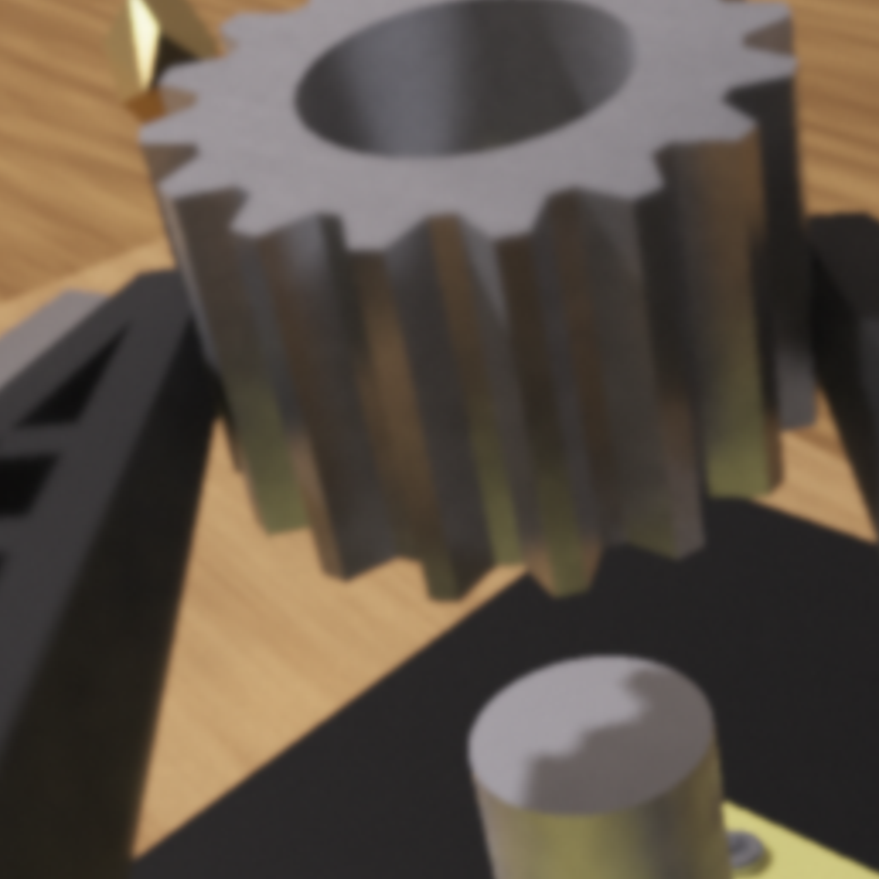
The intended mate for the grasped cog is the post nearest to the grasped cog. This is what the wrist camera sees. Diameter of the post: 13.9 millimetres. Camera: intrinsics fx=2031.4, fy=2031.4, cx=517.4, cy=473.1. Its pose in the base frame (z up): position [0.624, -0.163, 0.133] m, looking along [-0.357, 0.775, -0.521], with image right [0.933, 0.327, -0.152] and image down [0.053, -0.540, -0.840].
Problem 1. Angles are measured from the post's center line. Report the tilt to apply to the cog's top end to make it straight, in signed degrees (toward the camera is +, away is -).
-6°
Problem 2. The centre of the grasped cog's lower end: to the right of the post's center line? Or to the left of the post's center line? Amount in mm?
1 mm left
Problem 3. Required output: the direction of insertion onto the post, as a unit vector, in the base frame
[0.00, 0.00, -1.00]
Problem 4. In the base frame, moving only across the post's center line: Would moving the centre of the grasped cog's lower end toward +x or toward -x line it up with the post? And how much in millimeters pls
0 mm
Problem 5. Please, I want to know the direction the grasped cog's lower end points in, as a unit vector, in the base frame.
[-0.04, 0.09, -1.00]
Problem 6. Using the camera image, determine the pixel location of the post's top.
(590,732)
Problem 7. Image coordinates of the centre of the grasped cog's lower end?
(524,406)
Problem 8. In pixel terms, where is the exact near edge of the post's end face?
(604,813)
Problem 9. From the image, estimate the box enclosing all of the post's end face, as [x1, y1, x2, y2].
[470, 657, 712, 816]
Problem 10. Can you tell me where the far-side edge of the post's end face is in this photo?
(577,660)
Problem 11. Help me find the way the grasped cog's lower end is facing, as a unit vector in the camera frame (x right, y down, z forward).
[0.14, 0.78, 0.60]
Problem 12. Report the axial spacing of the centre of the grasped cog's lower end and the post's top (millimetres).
22
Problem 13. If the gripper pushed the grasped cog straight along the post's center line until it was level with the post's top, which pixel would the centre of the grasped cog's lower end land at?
(581,735)
